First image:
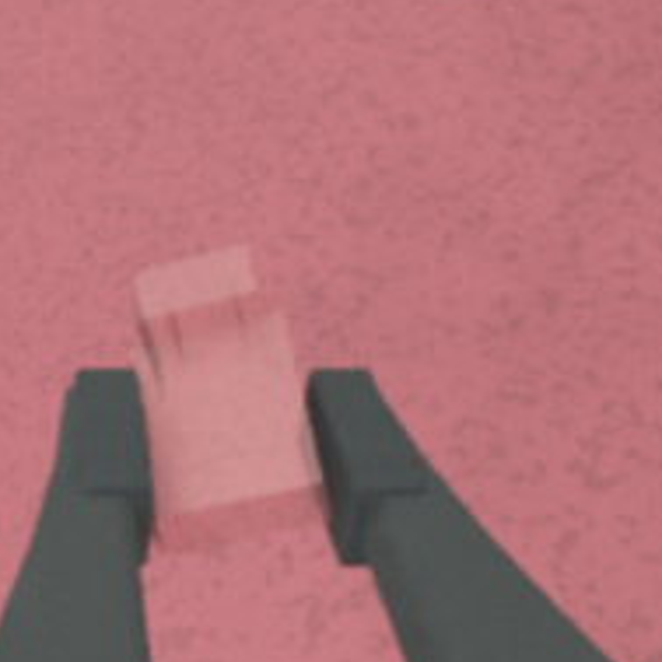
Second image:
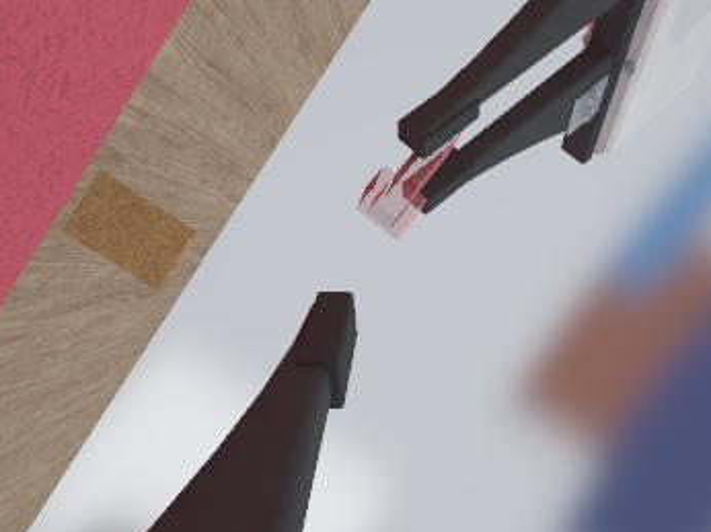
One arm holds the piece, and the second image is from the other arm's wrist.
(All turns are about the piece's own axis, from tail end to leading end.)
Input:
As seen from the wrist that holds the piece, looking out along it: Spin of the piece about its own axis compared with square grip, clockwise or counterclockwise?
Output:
counterclockwise
